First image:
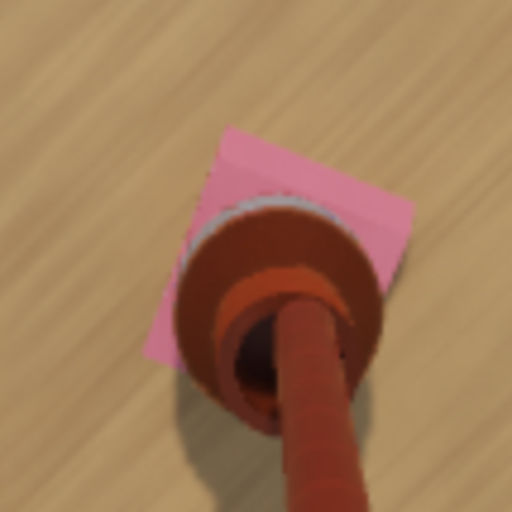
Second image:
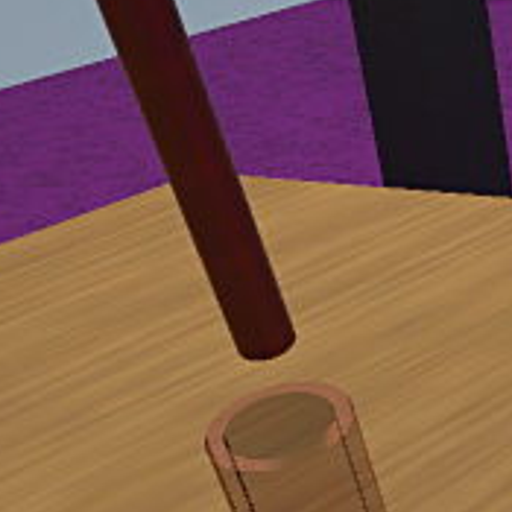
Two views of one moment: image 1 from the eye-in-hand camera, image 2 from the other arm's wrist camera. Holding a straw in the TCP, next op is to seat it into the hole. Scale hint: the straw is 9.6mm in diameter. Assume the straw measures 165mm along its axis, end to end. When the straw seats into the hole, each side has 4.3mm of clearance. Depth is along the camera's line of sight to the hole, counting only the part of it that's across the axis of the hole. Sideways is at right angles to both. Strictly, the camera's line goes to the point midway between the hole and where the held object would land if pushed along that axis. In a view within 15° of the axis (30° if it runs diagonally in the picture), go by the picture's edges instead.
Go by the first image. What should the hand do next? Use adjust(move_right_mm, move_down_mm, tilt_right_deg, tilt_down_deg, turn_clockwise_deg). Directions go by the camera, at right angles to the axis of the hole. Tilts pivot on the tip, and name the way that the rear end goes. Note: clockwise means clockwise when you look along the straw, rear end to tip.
adjust(-1.7, 7.8, 1, -5, 0)
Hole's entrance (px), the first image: (289, 366)
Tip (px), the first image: (303, 328)
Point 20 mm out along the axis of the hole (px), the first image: (294, 389)
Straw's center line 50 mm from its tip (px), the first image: (315, 420)
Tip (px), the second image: (266, 342)
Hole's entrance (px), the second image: (279, 424)
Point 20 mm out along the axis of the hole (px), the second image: (238, 314)
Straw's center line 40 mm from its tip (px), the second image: (175, 103)
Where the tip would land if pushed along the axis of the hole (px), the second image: (285, 396)
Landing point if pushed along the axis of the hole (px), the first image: (300, 318)
